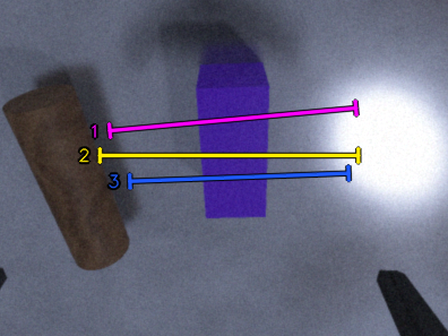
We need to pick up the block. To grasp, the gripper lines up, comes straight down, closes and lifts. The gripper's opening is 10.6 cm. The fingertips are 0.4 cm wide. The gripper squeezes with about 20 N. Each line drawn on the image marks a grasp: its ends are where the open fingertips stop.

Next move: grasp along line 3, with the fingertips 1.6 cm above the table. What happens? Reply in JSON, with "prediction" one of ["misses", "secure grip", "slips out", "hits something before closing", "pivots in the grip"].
{"prediction": "secure grip"}
